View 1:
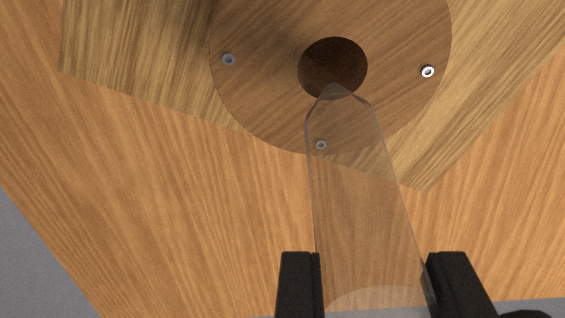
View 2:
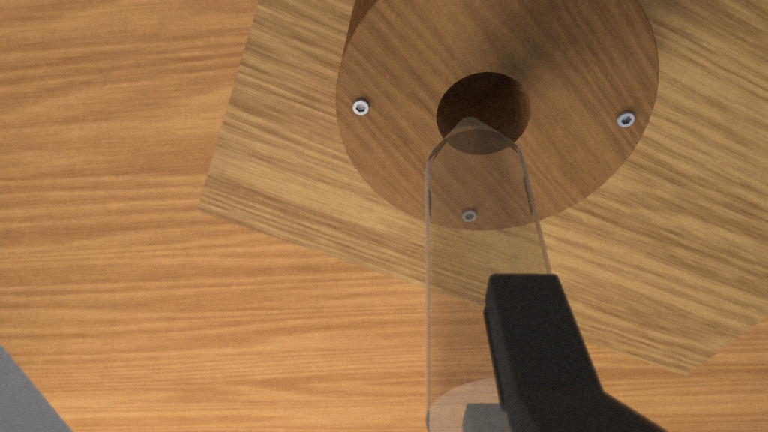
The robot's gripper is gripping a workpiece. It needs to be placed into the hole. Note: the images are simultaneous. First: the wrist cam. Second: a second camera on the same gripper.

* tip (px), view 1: (332, 89)
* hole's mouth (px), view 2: (483, 115)
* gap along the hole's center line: 6.9 mm
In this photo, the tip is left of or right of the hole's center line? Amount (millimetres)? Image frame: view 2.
4.7 mm left
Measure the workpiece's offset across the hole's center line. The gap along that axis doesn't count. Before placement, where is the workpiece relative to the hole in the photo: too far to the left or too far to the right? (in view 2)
It's too far to the left.
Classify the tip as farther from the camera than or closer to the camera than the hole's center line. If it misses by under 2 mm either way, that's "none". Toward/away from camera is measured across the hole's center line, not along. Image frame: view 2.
none
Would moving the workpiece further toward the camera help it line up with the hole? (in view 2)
No
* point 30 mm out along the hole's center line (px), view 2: (495, 171)
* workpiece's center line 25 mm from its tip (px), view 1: (340, 127)
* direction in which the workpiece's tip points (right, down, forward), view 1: [-0.02, -0.66, 0.75]
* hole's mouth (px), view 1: (332, 70)
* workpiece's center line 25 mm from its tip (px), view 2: (475, 175)
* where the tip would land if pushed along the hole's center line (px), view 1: (331, 80)
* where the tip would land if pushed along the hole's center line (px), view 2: (467, 115)
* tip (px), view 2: (469, 126)
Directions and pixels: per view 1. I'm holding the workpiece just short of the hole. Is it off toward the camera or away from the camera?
It's off away from the camera.
